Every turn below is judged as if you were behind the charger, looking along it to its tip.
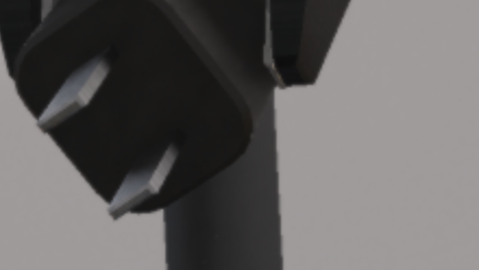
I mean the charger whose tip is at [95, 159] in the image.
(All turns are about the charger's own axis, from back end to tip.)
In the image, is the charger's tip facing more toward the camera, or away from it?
toward
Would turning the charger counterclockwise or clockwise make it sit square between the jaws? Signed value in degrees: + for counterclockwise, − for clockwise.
29.7
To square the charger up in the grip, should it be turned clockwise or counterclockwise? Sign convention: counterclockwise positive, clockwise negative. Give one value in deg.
29.7
